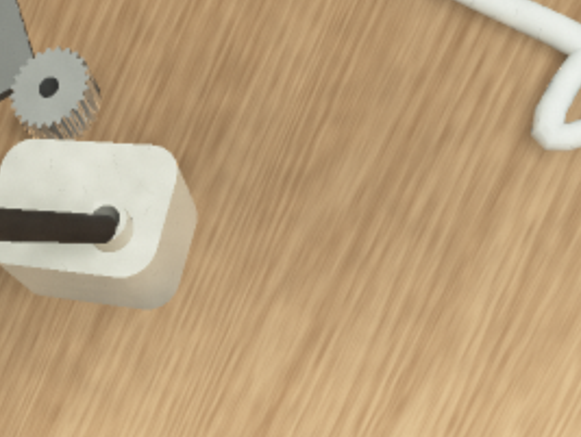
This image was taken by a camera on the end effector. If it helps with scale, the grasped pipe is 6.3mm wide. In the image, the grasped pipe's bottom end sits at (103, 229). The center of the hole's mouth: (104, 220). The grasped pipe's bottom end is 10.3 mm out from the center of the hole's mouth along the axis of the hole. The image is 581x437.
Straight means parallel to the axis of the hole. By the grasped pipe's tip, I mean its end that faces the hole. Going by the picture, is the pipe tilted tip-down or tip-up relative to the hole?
tip-up
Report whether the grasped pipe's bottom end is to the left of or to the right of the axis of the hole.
Right
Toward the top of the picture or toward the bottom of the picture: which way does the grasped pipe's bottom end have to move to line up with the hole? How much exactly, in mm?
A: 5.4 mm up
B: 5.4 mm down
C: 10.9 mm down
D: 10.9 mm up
A
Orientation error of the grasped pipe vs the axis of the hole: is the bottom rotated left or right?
Right
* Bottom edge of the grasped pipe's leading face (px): (104, 243)
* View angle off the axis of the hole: 21°
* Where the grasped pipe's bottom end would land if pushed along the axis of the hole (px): (112, 241)
